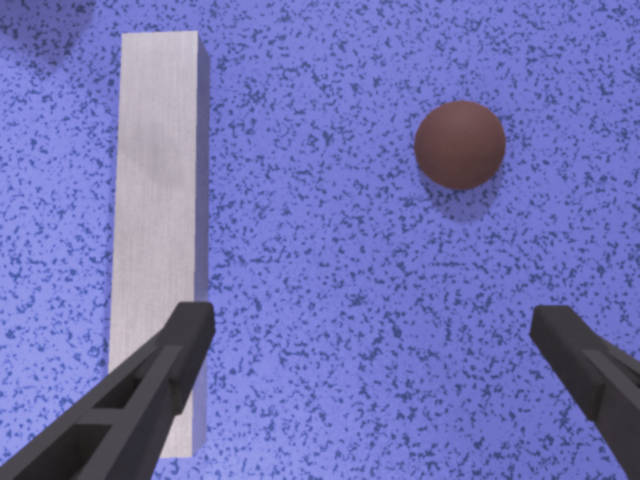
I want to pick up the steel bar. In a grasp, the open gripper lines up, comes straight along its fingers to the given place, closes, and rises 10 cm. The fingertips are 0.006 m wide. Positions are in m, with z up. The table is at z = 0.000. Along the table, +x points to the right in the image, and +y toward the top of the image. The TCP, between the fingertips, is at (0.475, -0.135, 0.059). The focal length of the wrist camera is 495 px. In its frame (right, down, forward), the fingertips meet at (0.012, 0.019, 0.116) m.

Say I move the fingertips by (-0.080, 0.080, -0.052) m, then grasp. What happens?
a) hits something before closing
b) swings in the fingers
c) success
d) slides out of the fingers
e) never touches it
b

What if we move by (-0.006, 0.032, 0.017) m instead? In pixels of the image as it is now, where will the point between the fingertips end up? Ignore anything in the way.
(347, 166)

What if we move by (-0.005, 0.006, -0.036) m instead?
(346, 299)

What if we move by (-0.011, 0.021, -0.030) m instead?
(325, 248)

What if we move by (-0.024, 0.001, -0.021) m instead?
(278, 317)

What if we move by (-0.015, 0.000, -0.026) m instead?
(313, 319)
